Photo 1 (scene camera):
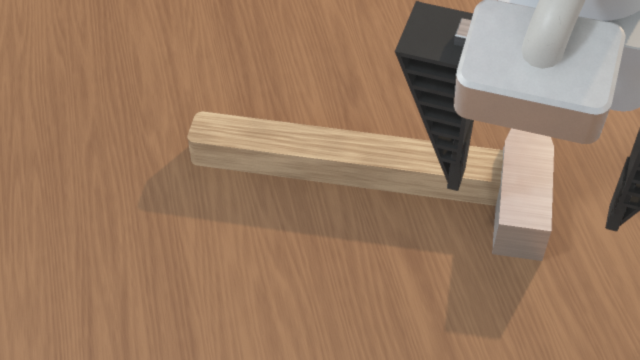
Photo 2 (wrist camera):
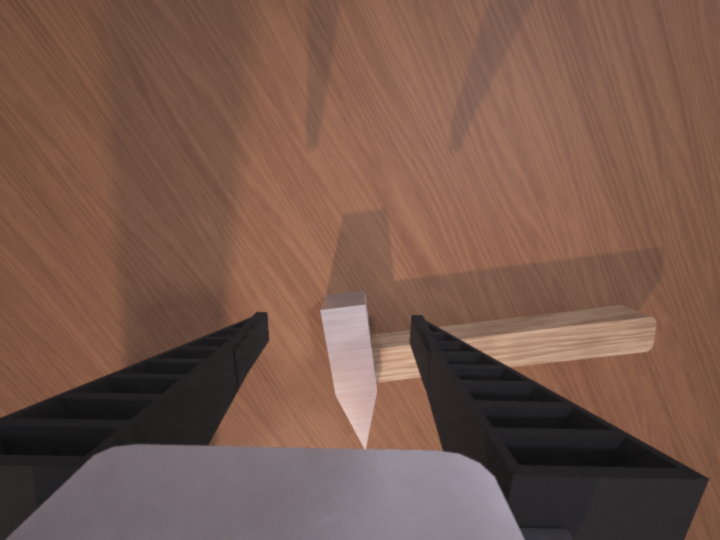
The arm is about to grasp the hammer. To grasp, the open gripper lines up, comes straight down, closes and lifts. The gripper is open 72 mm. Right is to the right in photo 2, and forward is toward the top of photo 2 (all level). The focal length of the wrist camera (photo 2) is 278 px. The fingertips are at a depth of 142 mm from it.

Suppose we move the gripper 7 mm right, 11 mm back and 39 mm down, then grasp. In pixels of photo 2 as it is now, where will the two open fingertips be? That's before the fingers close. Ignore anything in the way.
(300, 315) and (410, 317)

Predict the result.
It's held firmly, and lifts cleanly.
